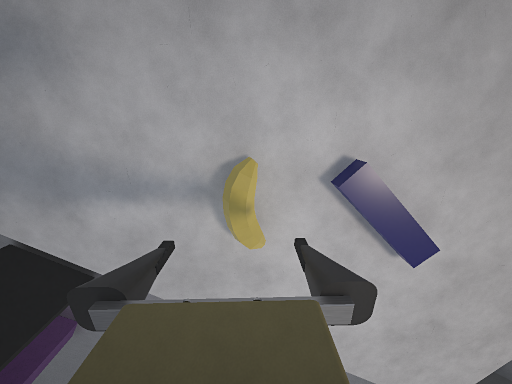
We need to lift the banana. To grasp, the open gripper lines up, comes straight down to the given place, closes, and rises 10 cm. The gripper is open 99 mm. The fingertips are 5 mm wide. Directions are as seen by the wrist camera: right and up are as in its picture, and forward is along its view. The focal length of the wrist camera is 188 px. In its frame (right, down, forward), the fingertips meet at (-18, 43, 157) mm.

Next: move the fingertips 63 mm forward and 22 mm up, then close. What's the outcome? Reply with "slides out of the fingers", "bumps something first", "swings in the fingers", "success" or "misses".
success

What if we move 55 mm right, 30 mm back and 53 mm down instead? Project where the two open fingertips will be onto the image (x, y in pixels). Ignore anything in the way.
(238, 336) and (385, 332)

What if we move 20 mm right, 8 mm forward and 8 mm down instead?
(201, 250) and (314, 248)
